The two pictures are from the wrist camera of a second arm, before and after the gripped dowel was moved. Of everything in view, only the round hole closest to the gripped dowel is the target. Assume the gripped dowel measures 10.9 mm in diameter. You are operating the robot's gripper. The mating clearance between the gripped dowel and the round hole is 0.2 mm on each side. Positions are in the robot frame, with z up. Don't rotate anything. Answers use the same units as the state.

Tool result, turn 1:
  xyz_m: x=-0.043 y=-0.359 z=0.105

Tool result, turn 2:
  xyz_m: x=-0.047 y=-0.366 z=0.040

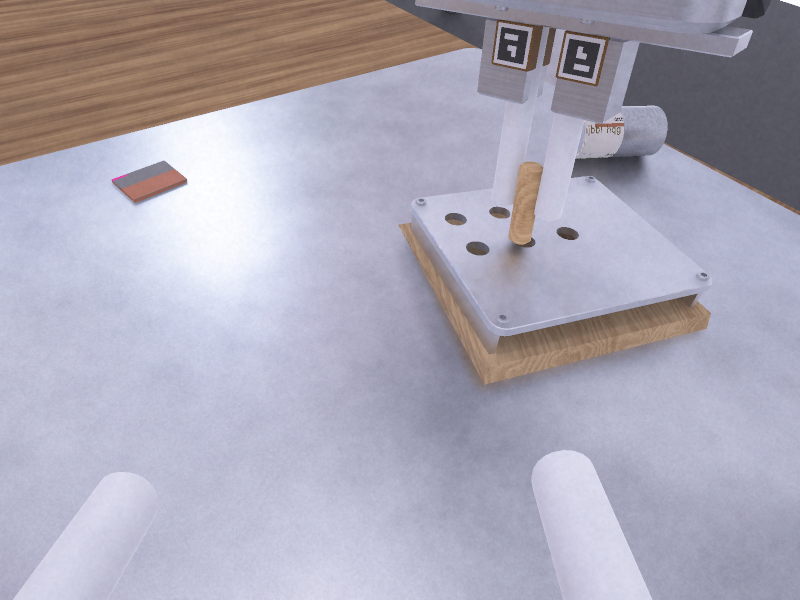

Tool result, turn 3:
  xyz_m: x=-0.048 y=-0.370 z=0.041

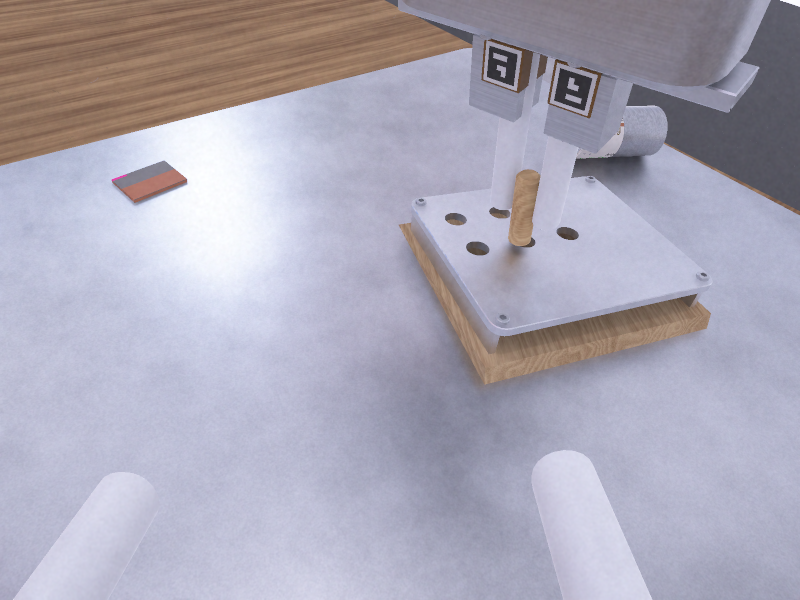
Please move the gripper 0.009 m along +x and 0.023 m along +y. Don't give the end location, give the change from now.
x=0.009 y=0.023 z=0.000
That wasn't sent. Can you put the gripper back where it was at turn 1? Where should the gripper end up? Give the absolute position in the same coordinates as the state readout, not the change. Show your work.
Now at x=-0.048 y=-0.370 z=0.041
Move by x=0.005 y=0.011 z=0.064
x: -0.048 + 0.005 = -0.043
y: -0.370 + 0.011 = -0.359
z: 0.041 + 0.064 = 0.105
=> x=-0.043 y=-0.359 z=0.105
